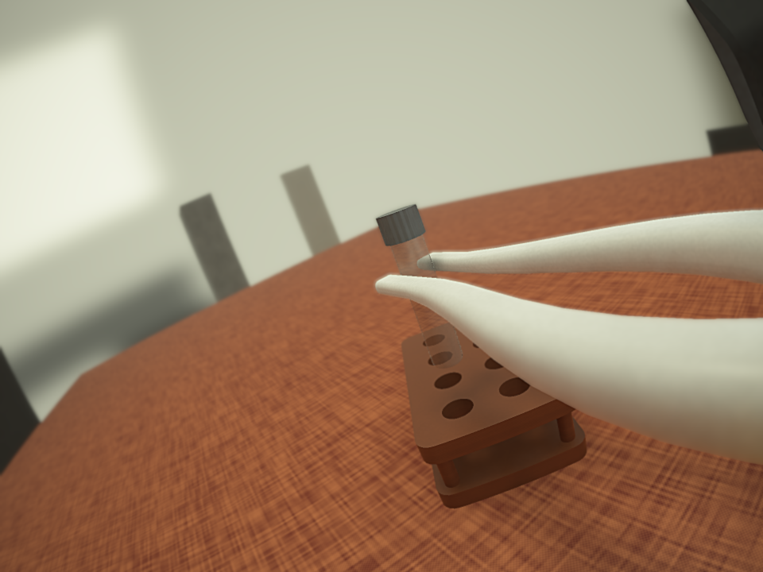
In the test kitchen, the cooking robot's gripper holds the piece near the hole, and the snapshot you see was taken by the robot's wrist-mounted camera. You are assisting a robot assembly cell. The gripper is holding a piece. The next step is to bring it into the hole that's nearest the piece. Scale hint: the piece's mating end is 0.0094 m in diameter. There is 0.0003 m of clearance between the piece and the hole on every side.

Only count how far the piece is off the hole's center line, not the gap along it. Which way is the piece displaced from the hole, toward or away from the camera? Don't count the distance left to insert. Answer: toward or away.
away
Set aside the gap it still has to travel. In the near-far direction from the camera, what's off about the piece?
It's too far from the camera.
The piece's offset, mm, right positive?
2.3 mm
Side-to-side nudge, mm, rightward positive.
-2.3 mm
